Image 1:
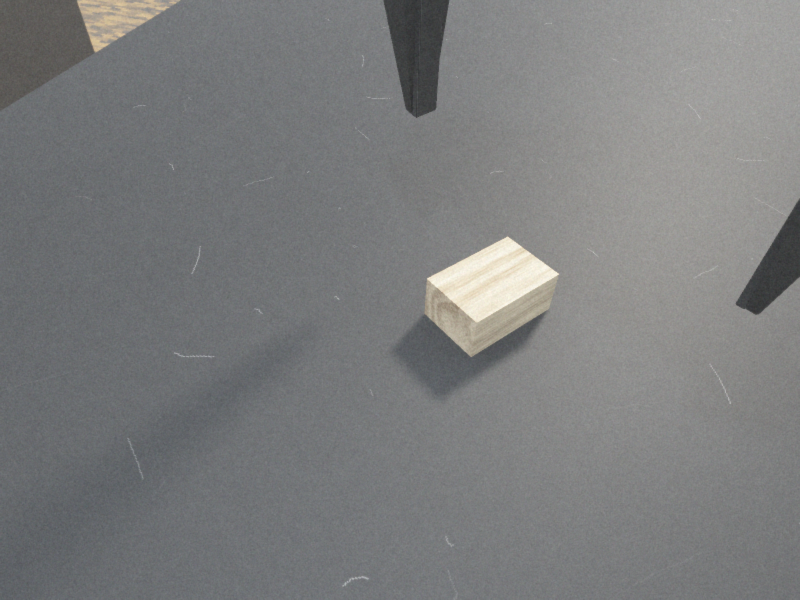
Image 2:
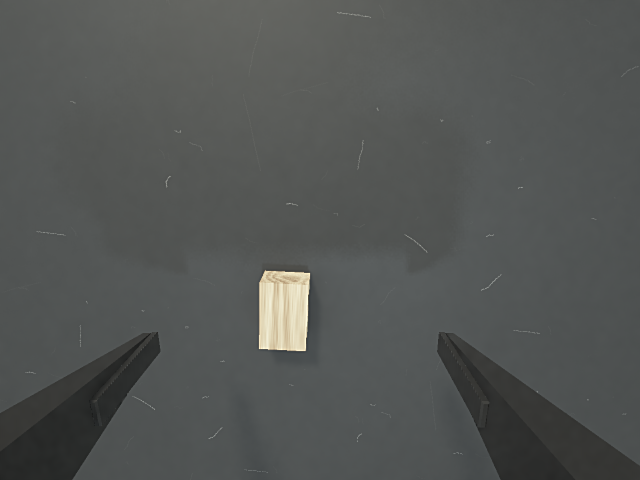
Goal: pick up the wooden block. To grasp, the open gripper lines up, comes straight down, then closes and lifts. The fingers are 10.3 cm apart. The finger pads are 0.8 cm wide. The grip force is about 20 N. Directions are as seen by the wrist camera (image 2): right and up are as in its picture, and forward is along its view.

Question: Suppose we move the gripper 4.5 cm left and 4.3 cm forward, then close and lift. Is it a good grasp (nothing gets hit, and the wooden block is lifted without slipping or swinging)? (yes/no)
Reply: yes

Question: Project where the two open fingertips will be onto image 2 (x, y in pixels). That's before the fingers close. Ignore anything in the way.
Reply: (108, 315) and (315, 315)

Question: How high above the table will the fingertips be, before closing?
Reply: 0.8 cm
